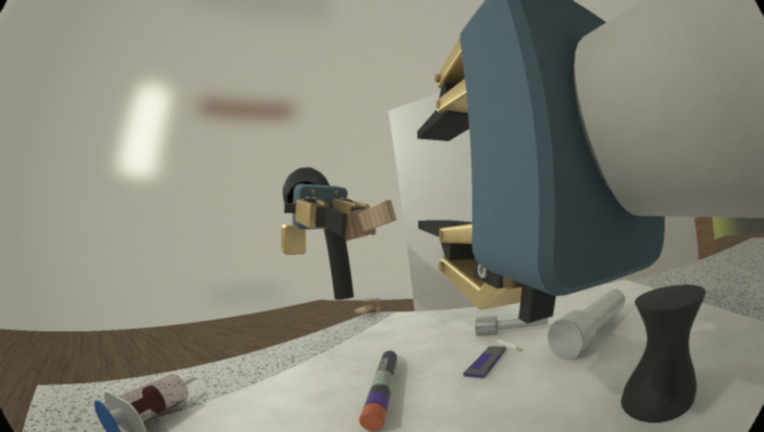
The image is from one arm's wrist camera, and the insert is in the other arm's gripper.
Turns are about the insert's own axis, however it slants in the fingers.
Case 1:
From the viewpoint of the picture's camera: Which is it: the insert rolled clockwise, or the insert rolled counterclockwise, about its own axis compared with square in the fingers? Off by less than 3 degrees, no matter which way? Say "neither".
Counterclockwise
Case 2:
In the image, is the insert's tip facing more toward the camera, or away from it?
Toward
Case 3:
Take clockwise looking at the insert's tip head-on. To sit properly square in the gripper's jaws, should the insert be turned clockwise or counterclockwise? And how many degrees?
Clockwise, 10 degrees
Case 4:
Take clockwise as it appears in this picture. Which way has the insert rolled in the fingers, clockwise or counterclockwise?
Counterclockwise
